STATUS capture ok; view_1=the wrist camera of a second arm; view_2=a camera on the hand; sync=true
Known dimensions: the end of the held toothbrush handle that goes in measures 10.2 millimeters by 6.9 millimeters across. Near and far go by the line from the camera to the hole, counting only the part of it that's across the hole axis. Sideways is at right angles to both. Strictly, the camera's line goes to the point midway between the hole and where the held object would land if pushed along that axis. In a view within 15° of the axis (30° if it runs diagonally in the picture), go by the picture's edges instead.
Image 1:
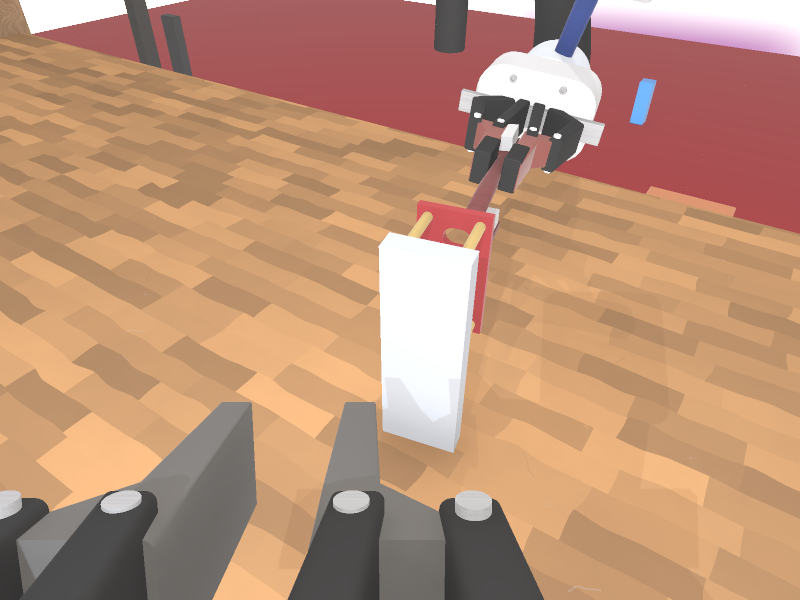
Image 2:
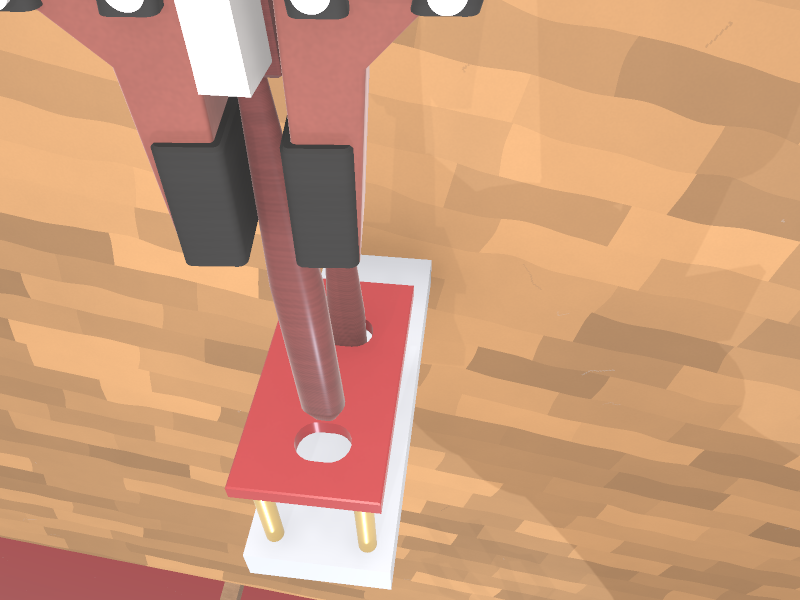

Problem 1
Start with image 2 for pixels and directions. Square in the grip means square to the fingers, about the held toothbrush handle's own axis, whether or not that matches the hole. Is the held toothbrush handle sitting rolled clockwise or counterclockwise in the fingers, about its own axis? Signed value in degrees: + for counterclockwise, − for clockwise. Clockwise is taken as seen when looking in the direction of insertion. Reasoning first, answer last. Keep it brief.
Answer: Across its leading end, its midline runs from (312, 411) to (338, 414)
Square in the fingers, that would run from (312, 413) to (338, 412)
So it's rolled about 9° clockwise
Final answer: -9
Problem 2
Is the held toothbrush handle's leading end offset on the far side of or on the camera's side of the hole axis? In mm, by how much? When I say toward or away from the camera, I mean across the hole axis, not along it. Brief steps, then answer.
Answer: Image 2: leading end at (325, 412), hole at (322, 442)
Image 1: leading end at (468, 224), hole at (459, 234)
Let g be the gap along the axis, d the offset away from image 2's camera, and s the offset to the right in image 2
s ≈ 1.7 mm
In image 2 it looks 6.4 mm out along the axis: 0.53 g + 0.85 d - 0.01 s = 6.4
In image 1 it looks 6.3 mm out along the axis: 0.56 g - 0.83 d + 0.04 s = 6.3
Solving: g = 11.6 mm, d = 0.3 mm
Final answer: Far side, 0.3 mm
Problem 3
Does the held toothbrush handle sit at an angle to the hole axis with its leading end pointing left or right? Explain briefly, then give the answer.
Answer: Leading end at (325, 412)
50 mm back along its center line: (290, 255)
If it were straight, that would be at (299, 255)
The difference has a component of 9.1 px left
At about 5.68 px/mm, that's 9.1 / 5.68 = 1.6 mm
Its rear end leans asin(1.6 / 50) = 2° that way, so its leading end points right
Final answer: Right
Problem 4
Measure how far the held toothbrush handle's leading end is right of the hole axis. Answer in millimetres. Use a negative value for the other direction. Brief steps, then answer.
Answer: Leading end at (325, 412), hole at (322, 442)
Gap along the axis ≈ 11.6 mm
Pushed straight in, it lands at (329, 439)
Its miss has a component of 6.9 px right
Scale that way ≈ 4.17 px/mm
Offset = 6.9 / 4.17 = 1.7 mm
Final answer: 1.7
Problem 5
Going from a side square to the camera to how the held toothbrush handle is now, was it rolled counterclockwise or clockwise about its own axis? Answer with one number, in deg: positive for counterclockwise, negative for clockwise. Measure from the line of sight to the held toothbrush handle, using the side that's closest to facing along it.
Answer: -25
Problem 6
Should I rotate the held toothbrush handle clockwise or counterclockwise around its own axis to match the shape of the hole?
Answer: Counterclockwise
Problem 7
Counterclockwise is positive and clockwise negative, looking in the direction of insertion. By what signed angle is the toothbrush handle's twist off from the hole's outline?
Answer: -3°
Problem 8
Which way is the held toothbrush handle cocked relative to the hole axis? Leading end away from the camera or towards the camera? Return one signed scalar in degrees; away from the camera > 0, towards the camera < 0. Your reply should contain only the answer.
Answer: -1
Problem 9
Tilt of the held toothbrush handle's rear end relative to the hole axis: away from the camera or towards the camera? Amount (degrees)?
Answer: Away, 1°
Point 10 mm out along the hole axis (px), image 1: (465, 224)
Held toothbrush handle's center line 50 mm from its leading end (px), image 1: (490, 181)
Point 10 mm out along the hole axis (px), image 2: (318, 419)
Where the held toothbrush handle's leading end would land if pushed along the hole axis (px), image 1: (462, 236)
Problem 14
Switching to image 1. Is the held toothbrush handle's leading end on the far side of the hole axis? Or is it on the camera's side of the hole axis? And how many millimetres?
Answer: Far side, 0.3 mm
